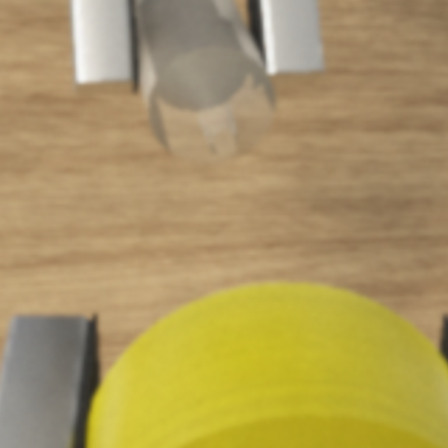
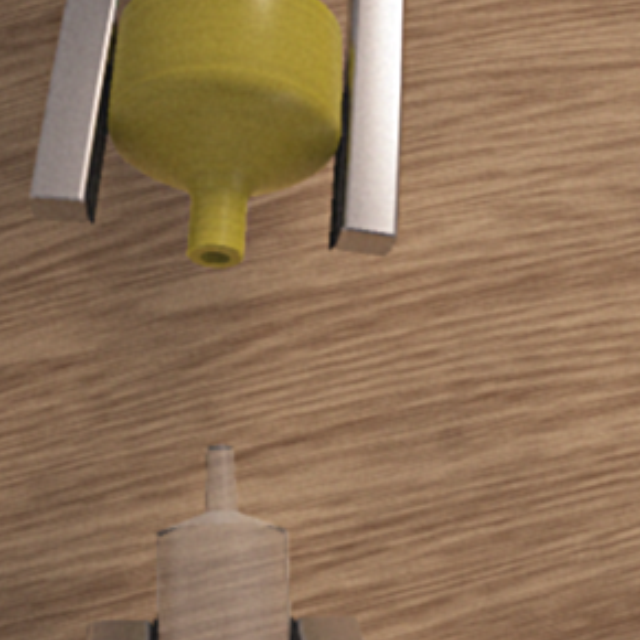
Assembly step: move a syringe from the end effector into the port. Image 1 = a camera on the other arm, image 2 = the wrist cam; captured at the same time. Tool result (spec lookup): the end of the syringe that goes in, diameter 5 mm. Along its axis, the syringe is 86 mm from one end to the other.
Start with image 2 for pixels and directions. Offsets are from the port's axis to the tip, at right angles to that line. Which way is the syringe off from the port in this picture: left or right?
right
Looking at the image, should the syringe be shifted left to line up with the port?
Yes
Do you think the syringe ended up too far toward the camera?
Yes
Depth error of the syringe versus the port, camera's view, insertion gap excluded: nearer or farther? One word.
nearer
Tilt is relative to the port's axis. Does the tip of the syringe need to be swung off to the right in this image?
Yes.
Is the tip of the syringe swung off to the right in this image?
No.
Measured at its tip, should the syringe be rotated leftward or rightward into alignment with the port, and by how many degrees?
Rightward, 5.1°
